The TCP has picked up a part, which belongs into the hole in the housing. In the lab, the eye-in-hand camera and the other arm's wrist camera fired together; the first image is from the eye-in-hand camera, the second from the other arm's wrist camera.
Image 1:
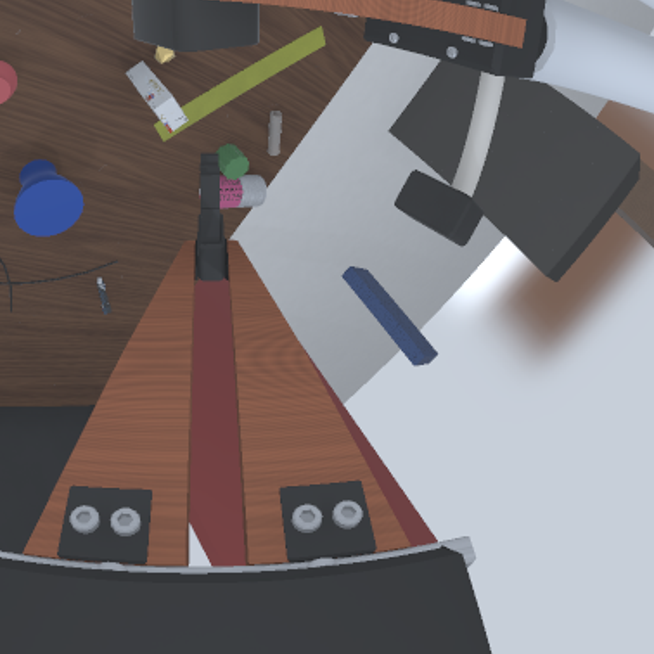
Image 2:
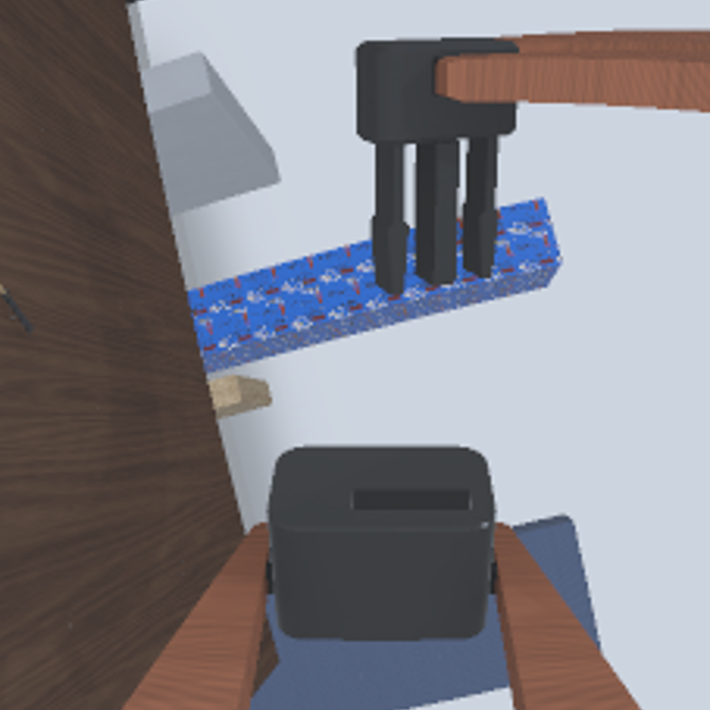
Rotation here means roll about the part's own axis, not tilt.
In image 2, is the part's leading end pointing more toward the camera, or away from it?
away
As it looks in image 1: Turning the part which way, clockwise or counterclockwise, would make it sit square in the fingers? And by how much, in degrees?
0°
